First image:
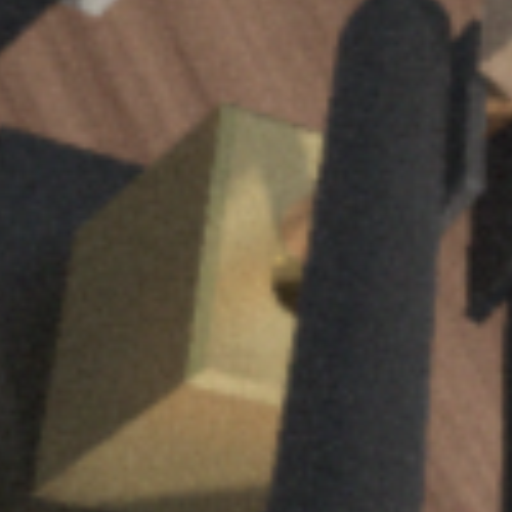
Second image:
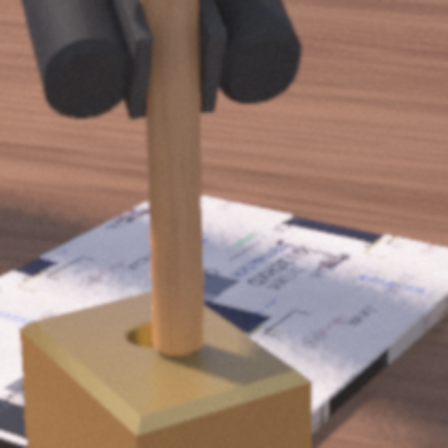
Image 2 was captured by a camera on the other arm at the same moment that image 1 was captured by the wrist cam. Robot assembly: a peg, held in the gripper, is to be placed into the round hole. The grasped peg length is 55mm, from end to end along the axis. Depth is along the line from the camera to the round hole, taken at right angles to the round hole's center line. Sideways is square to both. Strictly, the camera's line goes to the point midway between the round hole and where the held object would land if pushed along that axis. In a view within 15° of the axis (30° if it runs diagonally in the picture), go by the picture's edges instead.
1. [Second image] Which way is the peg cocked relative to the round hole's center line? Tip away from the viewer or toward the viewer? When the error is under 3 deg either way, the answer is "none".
none
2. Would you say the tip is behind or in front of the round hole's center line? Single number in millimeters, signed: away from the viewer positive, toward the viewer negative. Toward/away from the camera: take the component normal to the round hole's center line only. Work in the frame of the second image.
-3.5
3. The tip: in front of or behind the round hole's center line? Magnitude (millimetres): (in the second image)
3.5 mm in front
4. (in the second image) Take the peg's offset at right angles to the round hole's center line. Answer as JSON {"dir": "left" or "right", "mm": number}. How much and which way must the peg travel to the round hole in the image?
{"dir": "left", "mm": 2.3}
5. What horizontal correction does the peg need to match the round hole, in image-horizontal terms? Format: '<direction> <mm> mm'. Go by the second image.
left 2.3 mm
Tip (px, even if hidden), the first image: (304, 234)
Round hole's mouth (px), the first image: (302, 284)
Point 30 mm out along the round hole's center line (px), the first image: (498, 140)
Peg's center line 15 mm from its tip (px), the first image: (395, 165)
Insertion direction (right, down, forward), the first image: [-0.55, 0.47, 0.69]
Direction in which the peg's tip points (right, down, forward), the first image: [-0.56, 0.47, 0.69]
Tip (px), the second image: (179, 348)
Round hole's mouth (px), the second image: (153, 333)
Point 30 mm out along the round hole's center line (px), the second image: (144, 23)
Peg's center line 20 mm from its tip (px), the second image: (173, 142)
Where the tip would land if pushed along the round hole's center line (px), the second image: (179, 349)
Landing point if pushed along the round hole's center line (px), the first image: (303, 235)
